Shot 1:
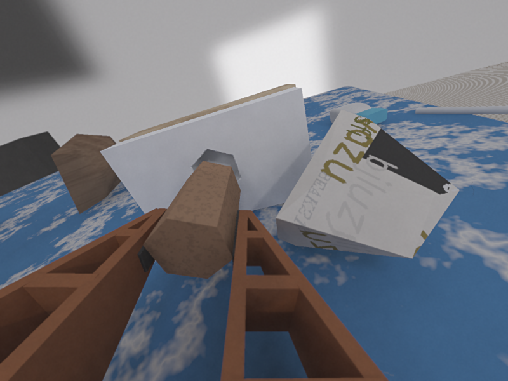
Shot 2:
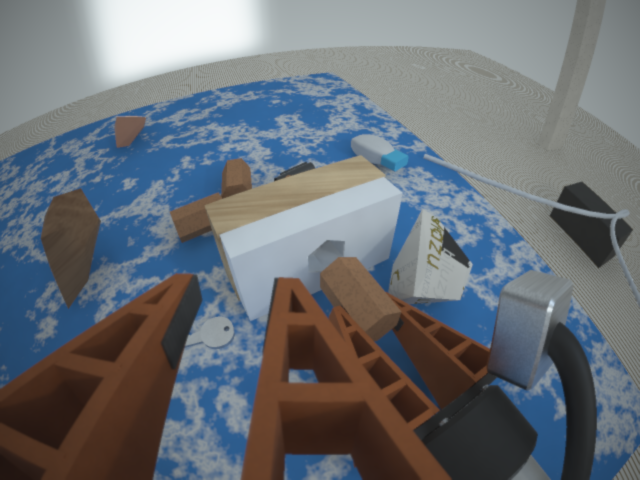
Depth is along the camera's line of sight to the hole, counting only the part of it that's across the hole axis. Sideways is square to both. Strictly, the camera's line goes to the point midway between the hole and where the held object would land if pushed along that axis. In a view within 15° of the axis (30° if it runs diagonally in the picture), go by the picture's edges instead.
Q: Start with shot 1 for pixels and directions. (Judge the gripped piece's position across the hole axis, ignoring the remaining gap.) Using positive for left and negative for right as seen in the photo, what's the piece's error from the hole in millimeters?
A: -1.1 mm
